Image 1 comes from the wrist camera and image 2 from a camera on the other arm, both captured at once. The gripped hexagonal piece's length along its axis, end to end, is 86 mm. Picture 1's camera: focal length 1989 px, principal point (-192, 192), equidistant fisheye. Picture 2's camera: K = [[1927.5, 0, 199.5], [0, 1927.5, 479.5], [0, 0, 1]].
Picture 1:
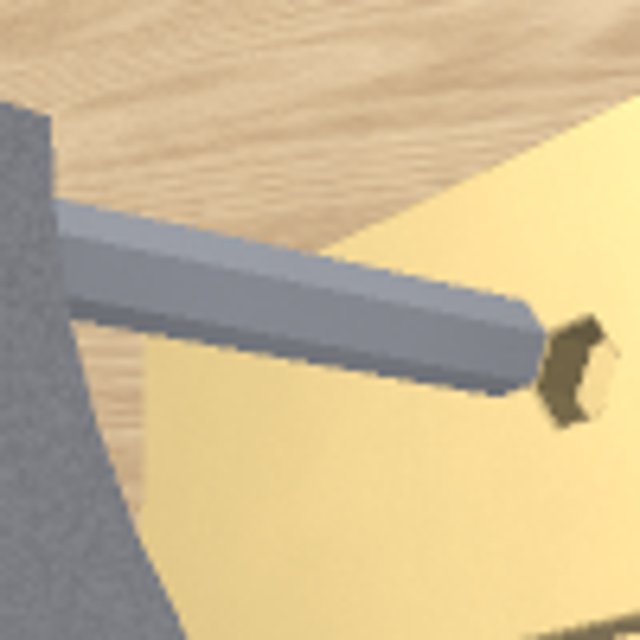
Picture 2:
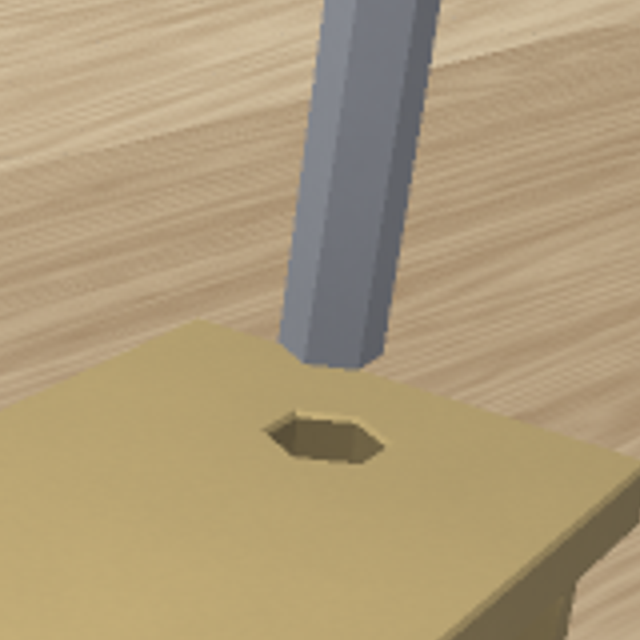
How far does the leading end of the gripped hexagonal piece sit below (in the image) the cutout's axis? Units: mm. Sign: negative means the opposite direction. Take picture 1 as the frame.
-1
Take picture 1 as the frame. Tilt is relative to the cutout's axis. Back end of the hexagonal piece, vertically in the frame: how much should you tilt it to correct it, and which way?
3°, up
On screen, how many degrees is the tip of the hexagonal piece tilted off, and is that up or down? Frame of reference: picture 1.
3°, up
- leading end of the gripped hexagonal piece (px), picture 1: (513, 349)
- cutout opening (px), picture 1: (573, 372)
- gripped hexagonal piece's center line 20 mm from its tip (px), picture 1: (328, 312)
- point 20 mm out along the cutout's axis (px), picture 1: (403, 328)
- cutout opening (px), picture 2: (327, 436)
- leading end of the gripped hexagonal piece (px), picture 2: (330, 348)
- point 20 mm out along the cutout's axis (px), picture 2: (358, 194)
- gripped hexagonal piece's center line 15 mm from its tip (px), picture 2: (358, 165)
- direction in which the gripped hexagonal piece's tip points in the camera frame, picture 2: [-0.10, 0.88, 0.47]
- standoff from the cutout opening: 7 mm
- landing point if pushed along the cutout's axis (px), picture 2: (319, 434)
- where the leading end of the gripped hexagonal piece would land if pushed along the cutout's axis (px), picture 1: (572, 364)
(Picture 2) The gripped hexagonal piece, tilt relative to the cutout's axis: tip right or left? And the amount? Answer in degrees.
1 deg left
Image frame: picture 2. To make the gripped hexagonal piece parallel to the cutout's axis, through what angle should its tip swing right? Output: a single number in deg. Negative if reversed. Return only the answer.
1
